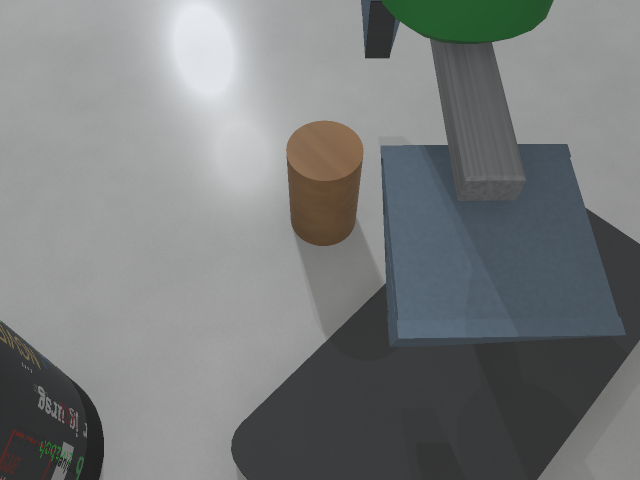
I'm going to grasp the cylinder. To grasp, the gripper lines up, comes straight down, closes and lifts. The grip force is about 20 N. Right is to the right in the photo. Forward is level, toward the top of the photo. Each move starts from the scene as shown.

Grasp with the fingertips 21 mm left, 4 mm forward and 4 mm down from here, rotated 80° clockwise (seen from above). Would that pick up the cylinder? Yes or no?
Yes

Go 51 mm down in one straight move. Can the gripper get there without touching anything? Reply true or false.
false

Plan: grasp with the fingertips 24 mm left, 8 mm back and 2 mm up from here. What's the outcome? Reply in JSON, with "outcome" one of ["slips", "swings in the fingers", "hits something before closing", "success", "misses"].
{"outcome": "success"}

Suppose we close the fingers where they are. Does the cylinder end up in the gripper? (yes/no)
no

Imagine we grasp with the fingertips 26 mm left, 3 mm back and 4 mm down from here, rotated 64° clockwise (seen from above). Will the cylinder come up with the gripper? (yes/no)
yes

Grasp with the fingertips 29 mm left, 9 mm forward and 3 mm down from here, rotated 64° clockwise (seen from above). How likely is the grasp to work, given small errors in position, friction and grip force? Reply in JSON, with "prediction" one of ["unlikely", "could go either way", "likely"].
{"prediction": "could go either way"}

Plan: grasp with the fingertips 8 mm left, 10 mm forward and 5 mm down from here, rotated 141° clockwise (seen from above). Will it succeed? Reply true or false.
false

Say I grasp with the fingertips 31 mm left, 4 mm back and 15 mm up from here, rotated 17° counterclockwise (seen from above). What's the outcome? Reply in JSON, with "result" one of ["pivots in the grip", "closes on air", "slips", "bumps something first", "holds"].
{"result": "closes on air"}

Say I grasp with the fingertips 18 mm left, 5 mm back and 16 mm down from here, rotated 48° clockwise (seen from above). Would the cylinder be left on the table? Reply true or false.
false

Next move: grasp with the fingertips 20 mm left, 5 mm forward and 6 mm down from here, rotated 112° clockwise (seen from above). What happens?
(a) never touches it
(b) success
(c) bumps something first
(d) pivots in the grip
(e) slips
b

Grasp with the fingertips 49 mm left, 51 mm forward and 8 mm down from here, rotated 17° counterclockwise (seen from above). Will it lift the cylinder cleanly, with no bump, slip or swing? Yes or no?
No

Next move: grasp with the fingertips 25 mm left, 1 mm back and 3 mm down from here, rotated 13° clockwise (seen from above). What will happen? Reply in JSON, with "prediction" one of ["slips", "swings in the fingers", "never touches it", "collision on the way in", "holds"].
{"prediction": "holds"}
